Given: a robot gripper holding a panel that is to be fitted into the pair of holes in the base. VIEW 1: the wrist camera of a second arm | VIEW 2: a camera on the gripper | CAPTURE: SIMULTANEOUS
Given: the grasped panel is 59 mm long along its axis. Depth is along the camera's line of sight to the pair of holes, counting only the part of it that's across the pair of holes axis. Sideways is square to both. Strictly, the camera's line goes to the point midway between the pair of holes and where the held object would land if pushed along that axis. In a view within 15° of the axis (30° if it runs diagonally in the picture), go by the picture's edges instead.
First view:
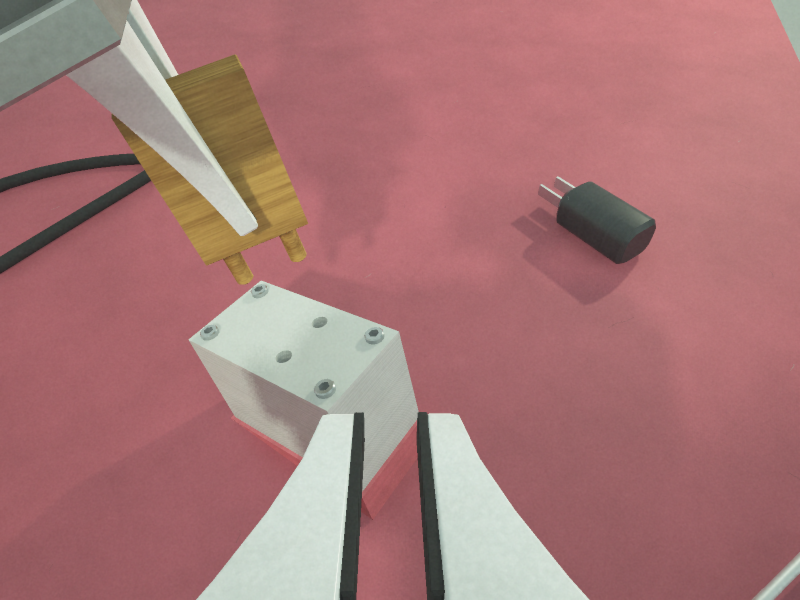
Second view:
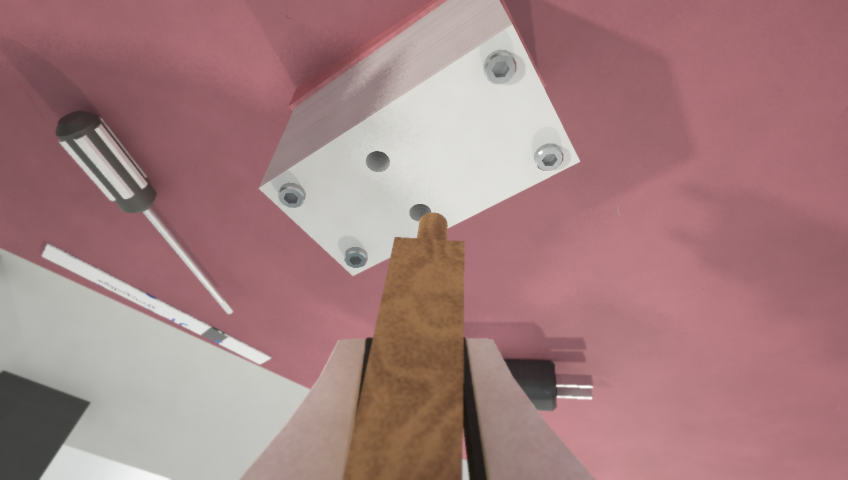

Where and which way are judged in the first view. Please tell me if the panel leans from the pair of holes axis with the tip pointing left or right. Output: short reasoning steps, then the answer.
Tip at [272, 268]
50 mm back along its center line: [194, 118]
If it were straight, that would be at [206, 107]
The difference has a component of 14.9 px left
At about 4.25 px/mm, that's 14.9 / 4.25 = 3.5 mm
Its rear end leans asin(3.5 / 50) = 4° that way, so its tip points right
Answer: Right

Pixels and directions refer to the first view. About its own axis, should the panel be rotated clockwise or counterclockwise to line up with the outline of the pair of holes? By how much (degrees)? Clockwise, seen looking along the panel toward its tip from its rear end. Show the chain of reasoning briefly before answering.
Across its tip, its midline runs from [238, 283] to [306, 254]
Matched to the pair of holes, that would run from [247, 293] to [296, 245]
So it's rolled about 34° clockwise
Answer: Counterclockwise, 34 deg

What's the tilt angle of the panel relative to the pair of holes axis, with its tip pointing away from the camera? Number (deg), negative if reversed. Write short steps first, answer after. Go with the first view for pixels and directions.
Tip at [272, 268]
50 mm back along its center line: [194, 118]
If it were straight, that would be at [206, 107]
The difference has a component of 5.6 px closer to the camera
At about 1.23 px/mm, that's 5.6 / 1.23 = 4.6 mm
Its rear end leans asin(4.6 / 50) = 5° that way, so its tip points farther from the camera
Answer: 5

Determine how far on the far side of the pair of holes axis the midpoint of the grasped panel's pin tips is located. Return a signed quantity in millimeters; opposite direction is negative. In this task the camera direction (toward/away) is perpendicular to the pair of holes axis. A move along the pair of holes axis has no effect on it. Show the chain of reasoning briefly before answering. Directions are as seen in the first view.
The first view: tip at [272, 268], pair of holes at [302, 338]
The second view: tip at [432, 259], pair of holes at [400, 188]
Let g be the gap along the axis, d the offset away from the first view's camera, and s the offset to the right in the first view
s ≈ -0.2 mm
In the first view it looks 23.3 mm out along the axis: 0.76 g + 0.65 d = 23.3
In the second view it looks 6.7 mm across the axis (right is positive): 1.0 d + 0.09 s = 6.7
Solving: g = 24.9 mm, d = 6.7 mm
Answer: 6.7

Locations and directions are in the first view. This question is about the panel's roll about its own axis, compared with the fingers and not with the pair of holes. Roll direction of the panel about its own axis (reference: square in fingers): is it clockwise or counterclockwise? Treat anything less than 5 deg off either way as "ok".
ok
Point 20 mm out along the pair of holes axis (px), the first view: [282, 292]
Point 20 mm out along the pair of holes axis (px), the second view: [397, 244]
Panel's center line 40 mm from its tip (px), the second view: [412, 462]
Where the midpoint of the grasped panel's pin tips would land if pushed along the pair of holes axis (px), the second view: [428, 187]
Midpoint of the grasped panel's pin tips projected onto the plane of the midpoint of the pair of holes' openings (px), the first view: [296, 327]

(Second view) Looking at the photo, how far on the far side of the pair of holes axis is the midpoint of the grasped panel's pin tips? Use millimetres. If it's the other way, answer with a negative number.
-0.4
